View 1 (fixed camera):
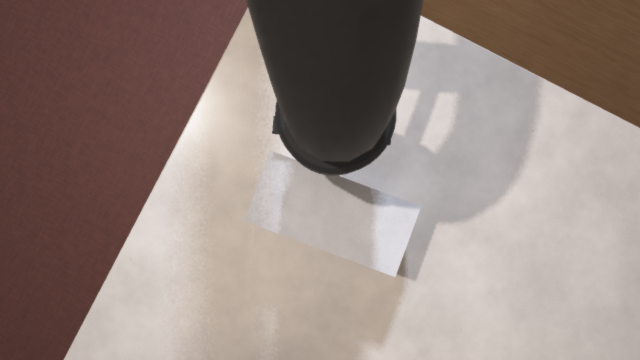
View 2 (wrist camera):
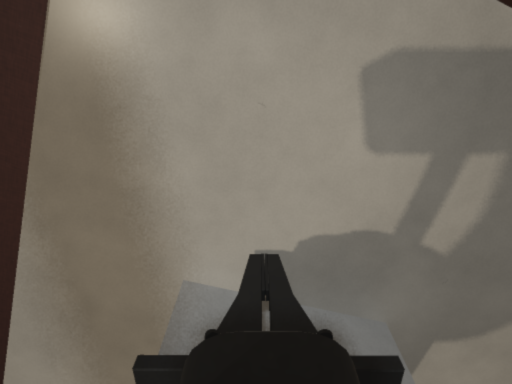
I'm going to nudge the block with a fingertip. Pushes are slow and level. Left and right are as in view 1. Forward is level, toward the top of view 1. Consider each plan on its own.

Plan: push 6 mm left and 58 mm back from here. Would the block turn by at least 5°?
Yes

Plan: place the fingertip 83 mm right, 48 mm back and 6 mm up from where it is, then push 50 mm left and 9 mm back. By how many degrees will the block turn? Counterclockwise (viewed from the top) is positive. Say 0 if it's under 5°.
-14

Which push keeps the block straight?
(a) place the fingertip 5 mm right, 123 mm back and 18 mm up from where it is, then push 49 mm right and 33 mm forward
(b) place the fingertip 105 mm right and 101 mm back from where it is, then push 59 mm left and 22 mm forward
(b)

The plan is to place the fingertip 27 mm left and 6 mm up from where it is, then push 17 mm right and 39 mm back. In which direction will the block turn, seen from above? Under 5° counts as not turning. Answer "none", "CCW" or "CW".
CCW

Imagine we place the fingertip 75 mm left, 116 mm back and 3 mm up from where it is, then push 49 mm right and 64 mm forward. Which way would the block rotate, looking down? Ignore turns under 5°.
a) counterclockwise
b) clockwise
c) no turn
b

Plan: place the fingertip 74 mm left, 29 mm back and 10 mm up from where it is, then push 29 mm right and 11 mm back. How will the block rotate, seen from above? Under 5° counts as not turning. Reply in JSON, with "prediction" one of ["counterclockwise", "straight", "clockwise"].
{"prediction": "straight"}

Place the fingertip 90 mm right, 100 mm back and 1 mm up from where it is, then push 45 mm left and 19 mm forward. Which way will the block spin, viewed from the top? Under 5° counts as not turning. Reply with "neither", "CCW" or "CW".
neither

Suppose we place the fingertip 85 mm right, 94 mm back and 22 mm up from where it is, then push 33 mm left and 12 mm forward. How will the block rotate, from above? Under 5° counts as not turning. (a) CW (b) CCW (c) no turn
c
